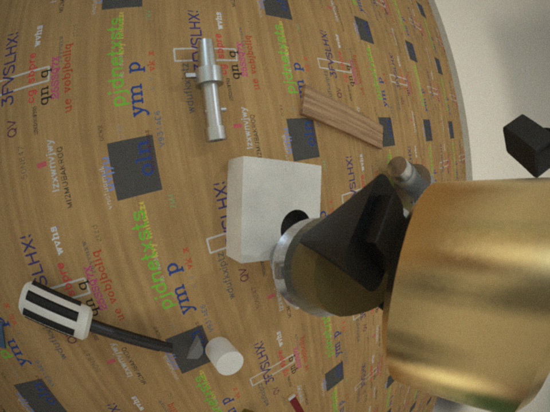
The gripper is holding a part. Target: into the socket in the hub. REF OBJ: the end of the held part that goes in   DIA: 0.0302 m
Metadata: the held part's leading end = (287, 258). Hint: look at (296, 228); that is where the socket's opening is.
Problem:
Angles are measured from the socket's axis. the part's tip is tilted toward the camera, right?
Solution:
no

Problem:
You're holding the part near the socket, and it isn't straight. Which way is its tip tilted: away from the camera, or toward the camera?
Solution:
away

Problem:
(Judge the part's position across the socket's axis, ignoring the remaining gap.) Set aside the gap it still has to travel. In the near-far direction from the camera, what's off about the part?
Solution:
It's too near the camera.

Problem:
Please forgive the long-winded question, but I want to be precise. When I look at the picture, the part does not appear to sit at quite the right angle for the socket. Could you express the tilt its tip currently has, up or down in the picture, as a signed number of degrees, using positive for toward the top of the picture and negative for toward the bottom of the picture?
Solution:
-5°
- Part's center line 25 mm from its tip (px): (300, 261)
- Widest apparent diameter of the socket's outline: 38 px
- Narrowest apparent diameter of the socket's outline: 30 px
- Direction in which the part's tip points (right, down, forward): [-0.35, 0.09, 0.93]
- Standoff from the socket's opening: 6.8 mm
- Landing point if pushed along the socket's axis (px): (282, 256)
